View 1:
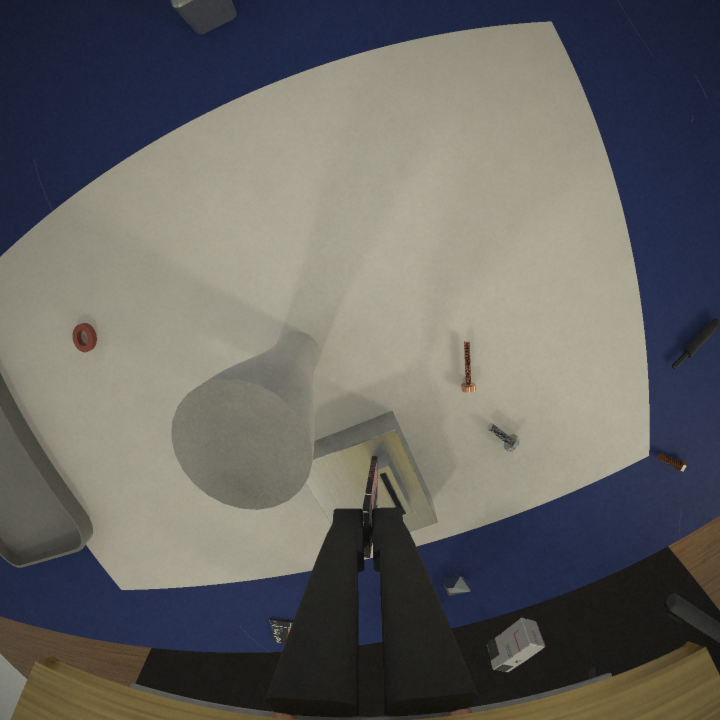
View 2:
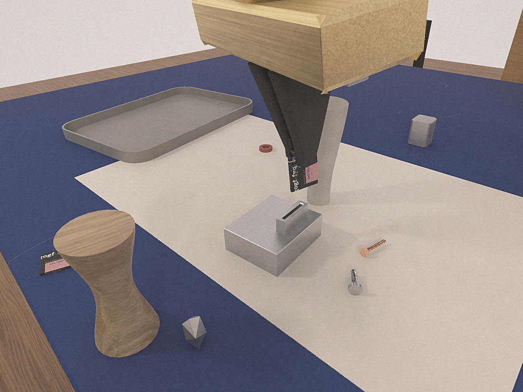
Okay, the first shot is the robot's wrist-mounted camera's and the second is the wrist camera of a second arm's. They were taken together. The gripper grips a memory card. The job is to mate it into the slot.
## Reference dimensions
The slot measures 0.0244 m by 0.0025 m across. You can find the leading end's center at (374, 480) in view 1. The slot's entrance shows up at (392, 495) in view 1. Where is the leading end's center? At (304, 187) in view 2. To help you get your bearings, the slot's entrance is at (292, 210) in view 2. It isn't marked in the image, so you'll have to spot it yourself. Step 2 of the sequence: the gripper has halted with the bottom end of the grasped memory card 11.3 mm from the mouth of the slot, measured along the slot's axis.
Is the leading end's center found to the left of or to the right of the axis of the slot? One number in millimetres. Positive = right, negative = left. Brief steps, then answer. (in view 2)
Leading end at (304, 187), slot at (292, 210)
Gap along the axis ≈ 11.3 mm
Pushed straight in, it lands at (303, 199)
Its miss has a component of 11.1 px right
Scale that way ≈ 1.32 px/mm
Offset = 11.1 / 1.32 = 8.4 mm
So: 8.4
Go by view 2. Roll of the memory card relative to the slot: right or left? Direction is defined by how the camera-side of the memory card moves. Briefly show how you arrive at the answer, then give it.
Across its leading end, its midline runs from (291, 192) to (317, 182)
Matched to the slot, that would run from (295, 193) to (312, 181)
So it's rolled about 22° left
So: left
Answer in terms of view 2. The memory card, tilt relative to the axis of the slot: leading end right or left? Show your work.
Leading end at (304, 187)
10 mm back along its center line: (303, 175)
If it were straight, that would be at (304, 175)
The difference has a component of 1.2 px left
At about 1.34 px/mm, that's 1.2 / 1.34 = 0.9 mm
Its rear end leans asin(0.9 / 10) = 5° that way, so its leading end points right
So: right
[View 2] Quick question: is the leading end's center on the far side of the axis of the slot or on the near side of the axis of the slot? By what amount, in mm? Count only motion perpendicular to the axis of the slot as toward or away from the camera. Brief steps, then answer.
View 2: leading end at (304, 187), slot at (292, 210)
View 1: leading end at (374, 480), slot at (392, 495)
Let g be the gap along the axis, d the offset away from view 2's camera, and s the offset to the right in view 2
s ≈ 8.4 mm
In view 2 it looks 18.0 mm out along the axis: 0.83 g + 0.56 d - 0.01 s = 18.0
In view 1 it looks -6.6 mm out along the axis: 0.59 g - 0.52 d - 0.62 s = -6.6
Solving: g = 11.3 mm, d = 15.5 mm
So: 15.5 mm to the far side
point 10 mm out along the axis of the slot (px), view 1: (393, 508)
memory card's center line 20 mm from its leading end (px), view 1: (370, 512)
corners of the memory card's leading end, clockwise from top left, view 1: (371, 455), (377, 456), (377, 503), (372, 503)
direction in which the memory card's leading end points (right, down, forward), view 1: [0.12, -0.31, 0.94]
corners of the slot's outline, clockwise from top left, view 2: (281, 217), (300, 203), (302, 204), (284, 218)
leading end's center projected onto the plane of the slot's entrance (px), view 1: (374, 466)
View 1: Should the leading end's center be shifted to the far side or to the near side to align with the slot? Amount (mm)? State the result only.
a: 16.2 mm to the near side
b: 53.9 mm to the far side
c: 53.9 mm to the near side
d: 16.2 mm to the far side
d
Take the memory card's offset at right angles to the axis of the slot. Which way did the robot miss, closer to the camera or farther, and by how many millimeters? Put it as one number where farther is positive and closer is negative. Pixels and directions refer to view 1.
-16.2 mm
